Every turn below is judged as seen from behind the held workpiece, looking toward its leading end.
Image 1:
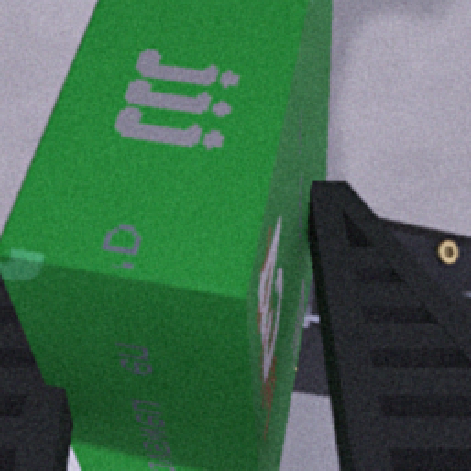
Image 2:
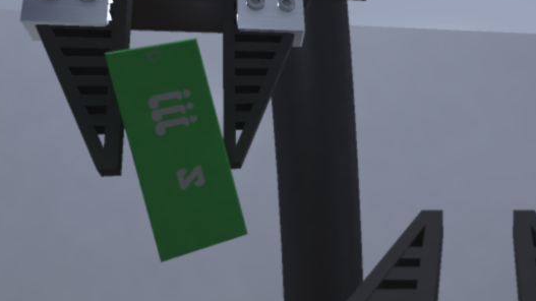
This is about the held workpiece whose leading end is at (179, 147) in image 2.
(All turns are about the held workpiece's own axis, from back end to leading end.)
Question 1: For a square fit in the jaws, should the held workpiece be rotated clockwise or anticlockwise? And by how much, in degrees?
Anticlockwise, 12.8°
